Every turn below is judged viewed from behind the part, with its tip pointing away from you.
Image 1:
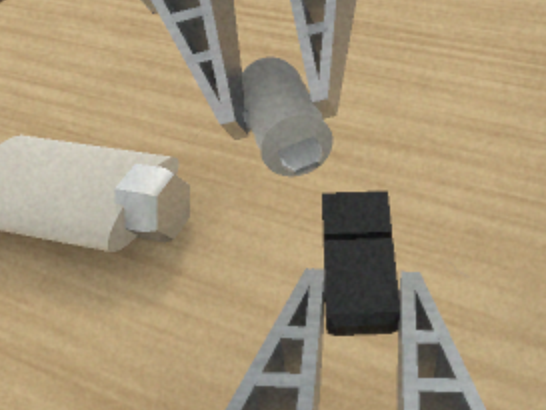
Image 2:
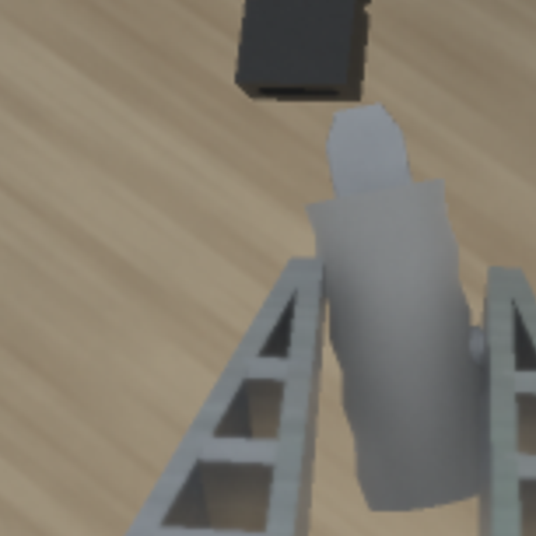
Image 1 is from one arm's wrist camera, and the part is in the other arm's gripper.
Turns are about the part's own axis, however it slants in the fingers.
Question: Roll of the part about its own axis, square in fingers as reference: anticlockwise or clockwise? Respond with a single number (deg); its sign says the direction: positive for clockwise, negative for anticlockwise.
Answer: 2
